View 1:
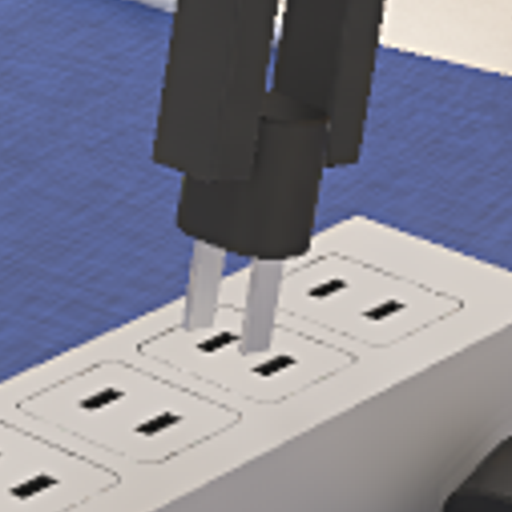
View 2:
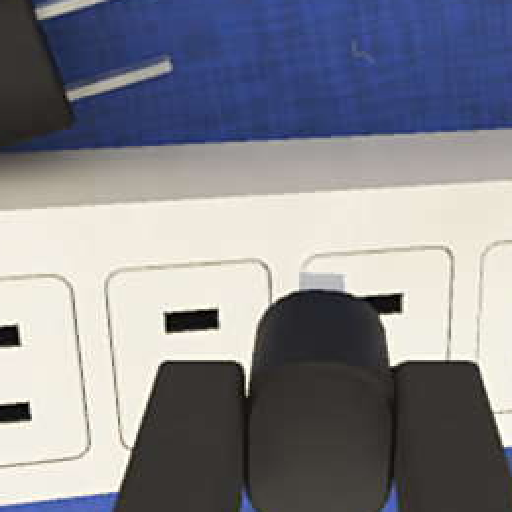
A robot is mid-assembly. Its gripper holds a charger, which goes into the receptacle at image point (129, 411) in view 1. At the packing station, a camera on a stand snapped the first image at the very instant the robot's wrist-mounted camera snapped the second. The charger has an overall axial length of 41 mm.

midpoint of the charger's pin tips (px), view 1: (225, 341)
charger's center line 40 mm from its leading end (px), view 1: (262, 109)
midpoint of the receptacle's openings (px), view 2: (377, 341)
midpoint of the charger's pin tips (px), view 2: (319, 317)
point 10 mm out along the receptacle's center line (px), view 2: (394, 366)
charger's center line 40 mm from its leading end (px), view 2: (319, 450)
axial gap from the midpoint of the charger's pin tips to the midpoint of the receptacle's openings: 12.2 mm
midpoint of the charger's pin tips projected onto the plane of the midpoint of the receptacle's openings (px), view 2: (303, 289)
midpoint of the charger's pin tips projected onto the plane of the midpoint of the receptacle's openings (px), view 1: (223, 406)

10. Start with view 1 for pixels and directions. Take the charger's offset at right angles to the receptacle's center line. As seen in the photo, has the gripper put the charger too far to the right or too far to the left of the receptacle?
It has put it too far to the right.

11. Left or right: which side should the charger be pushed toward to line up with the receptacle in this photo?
left

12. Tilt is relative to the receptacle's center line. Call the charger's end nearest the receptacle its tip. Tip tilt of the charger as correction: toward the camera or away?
As correction, the tip should be tilted 10° away from the camera.

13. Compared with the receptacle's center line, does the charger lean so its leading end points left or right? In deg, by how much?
left, 8°

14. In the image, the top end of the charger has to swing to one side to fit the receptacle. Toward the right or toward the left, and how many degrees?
Toward the left, 8°

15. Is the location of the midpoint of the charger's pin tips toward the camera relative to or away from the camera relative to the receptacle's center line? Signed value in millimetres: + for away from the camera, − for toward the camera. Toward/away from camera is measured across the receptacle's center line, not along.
2.6

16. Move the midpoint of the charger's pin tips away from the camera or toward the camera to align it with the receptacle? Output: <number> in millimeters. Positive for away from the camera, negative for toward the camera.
-2.6

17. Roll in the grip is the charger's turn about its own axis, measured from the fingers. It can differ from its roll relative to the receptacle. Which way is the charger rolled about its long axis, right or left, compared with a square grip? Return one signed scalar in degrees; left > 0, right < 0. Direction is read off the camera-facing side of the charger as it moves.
2
